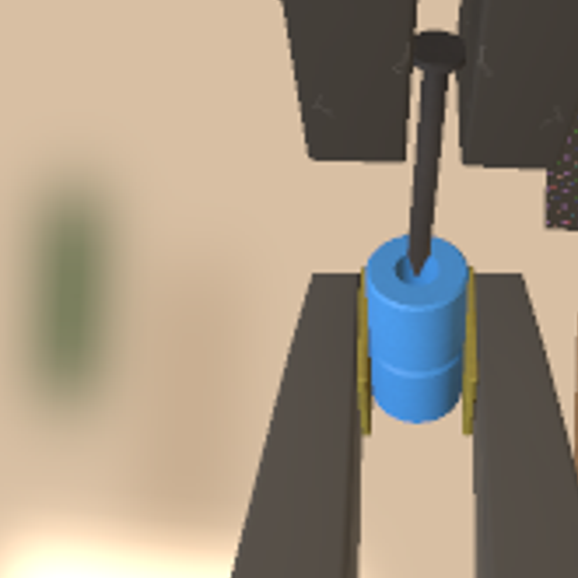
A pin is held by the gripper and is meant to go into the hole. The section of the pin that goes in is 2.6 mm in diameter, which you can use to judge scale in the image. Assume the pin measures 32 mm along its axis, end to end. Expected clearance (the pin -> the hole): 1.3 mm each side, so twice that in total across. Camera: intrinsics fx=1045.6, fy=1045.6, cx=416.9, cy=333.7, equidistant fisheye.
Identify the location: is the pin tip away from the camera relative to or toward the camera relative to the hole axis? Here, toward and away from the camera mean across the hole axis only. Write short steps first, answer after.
Tip at (416,276), hole at (417,269)
Gap along the axis ≈ 0.2 mm
Pushed straight in, it lands at (416,276)
Its miss has a component of 7.9 px toward the camera
Scale that way ≈ 6.57 px/mm
Offset = 7.9 / 6.57 = 1.2 mm
Final answer: Toward
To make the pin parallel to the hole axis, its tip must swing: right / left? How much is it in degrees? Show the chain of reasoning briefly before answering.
Tip at (416,276)
30 mm back along its center line: (436,61)
If it were straight, that would be at (416,61)
The difference has a component of 20.7 px right
At about 10.8 px/mm, that's 20.7 / 10.8 = 1.9 mm
Its back end leans asin(1.9 / 30) = 4° that way, so its tip points left
Final answer: Right, 4°
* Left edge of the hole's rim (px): (394,269)
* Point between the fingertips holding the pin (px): (431,101)
